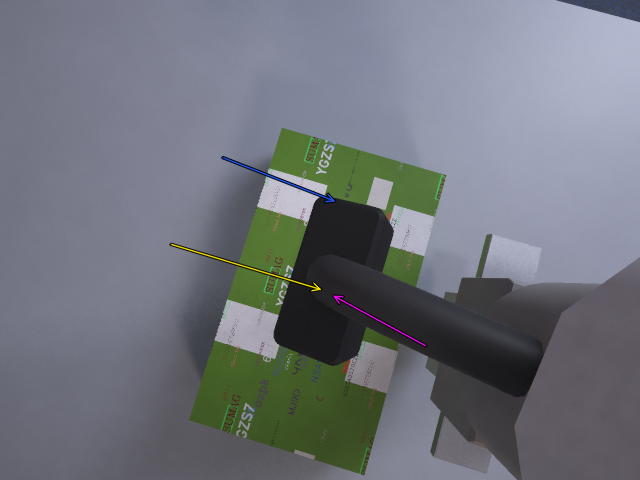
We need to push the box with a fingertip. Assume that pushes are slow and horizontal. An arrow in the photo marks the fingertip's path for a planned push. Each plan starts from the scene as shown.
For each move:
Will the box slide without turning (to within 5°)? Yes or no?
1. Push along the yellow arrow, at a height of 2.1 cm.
Yes
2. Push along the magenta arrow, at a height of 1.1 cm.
Yes
